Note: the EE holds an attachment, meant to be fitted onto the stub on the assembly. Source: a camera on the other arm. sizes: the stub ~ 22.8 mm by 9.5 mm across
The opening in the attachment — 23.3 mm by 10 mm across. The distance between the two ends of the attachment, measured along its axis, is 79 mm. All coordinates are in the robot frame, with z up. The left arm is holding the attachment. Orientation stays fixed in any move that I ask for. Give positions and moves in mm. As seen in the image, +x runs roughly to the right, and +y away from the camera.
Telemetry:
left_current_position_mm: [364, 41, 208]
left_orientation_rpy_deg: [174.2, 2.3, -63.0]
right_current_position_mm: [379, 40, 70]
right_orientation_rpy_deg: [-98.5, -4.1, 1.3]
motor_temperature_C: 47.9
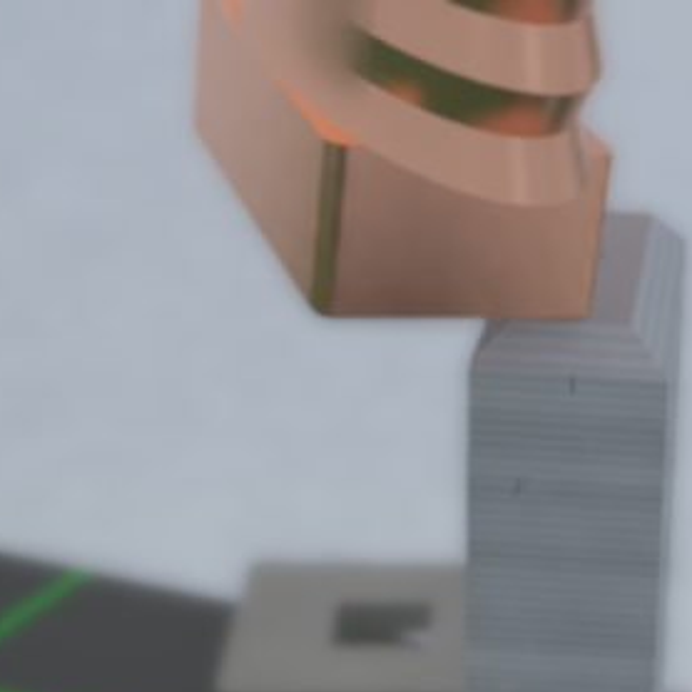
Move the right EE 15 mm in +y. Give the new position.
[379, 55, 70]

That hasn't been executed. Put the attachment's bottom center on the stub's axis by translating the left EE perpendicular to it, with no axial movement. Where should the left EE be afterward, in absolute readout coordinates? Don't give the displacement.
[375, 42, 208]
